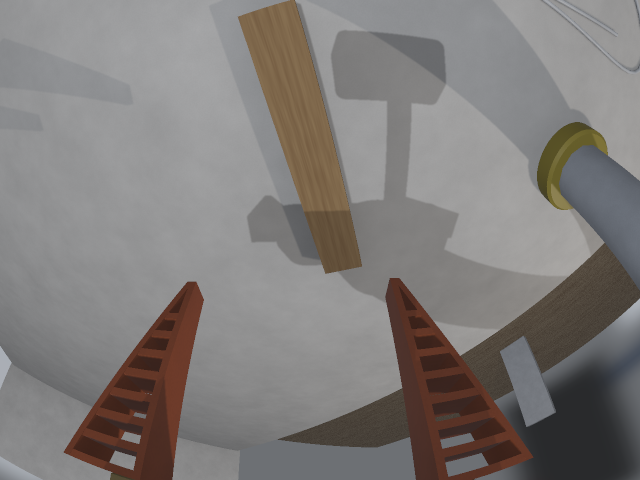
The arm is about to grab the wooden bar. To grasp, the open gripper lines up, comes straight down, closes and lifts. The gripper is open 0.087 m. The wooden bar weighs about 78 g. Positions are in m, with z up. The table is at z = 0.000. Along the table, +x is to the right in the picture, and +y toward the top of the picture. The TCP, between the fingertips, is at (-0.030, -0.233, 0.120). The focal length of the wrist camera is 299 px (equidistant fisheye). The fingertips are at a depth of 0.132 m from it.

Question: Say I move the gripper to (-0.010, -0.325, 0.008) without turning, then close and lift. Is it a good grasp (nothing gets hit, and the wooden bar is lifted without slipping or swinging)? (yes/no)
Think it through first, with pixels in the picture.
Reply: Open fingertips: (276, 263) and (369, 260)
Their height above the table: 0.008 m
Way in: clear.
The fingers overlap it by 0.009 m from their tips.
Width at the pads: 0.035 m
Once gripped, the pads press on it about 5° from head-on.
Weight: about 78 g
Center of mass: (312, 158), 0.107 m horizontally from the middle of where it's gripped
The pads can hold that.
Answer: yes
